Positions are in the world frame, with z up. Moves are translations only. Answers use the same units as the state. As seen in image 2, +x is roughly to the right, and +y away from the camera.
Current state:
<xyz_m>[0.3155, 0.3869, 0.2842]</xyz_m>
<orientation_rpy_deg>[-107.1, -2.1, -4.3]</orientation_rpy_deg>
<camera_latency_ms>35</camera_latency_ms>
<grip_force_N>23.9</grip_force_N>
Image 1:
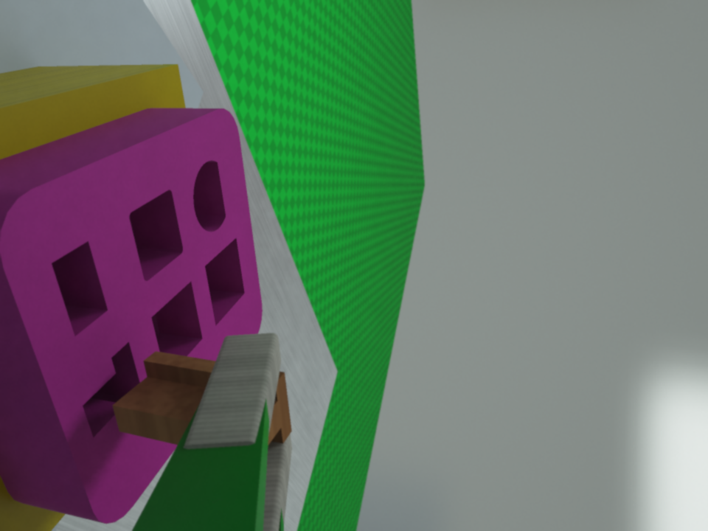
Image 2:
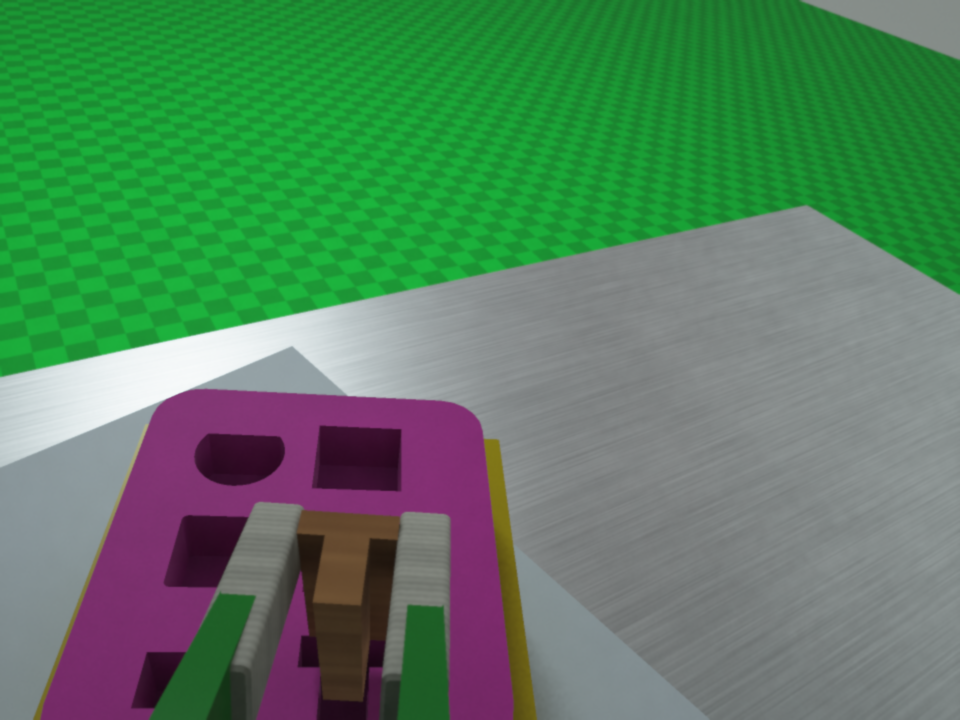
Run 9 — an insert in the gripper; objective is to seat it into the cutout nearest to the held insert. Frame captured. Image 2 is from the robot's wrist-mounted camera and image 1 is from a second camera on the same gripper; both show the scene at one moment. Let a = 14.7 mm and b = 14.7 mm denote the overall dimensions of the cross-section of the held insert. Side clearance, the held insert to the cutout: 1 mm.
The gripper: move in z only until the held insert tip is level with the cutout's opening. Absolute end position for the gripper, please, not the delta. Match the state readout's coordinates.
[0.3155, 0.3869, 0.2785]

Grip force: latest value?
23.9 N

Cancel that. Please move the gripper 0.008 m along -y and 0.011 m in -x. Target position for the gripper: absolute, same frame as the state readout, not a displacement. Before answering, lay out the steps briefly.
Now at [0.3155, 0.3869, 0.2842]
Move by [-0.0110, -0.0080, 0.0000]
x: 0.3155 - 0.0110 = 0.3045
y: 0.3869 - 0.0080 = 0.3789
z: 0.2842 + 0.0000 = 0.2842
Final answer: [0.3045, 0.3789, 0.2842]
